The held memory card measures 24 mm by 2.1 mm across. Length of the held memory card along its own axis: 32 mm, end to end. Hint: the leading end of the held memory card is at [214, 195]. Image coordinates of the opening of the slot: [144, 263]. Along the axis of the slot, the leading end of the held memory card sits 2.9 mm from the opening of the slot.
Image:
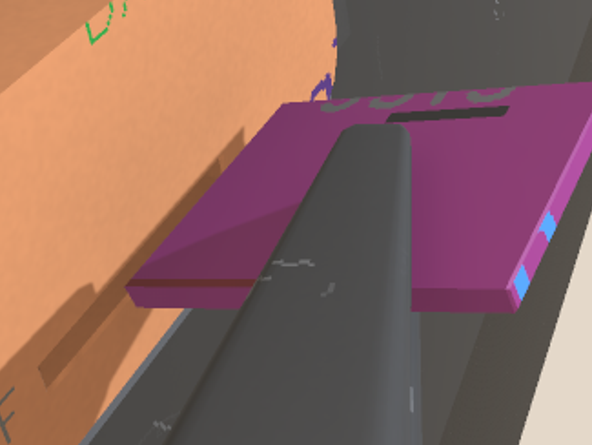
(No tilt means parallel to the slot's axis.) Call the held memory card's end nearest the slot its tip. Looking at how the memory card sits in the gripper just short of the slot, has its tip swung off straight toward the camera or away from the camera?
Its tip has swung 13° away from the camera.
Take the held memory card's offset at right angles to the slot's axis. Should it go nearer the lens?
Yes
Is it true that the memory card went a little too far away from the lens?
Yes
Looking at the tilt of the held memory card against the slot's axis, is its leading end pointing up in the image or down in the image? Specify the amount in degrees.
10° down
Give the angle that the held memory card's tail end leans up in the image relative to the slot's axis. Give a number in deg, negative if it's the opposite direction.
10
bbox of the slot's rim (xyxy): [41, 158, 226, 390]
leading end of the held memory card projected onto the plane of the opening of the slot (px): [184, 189]
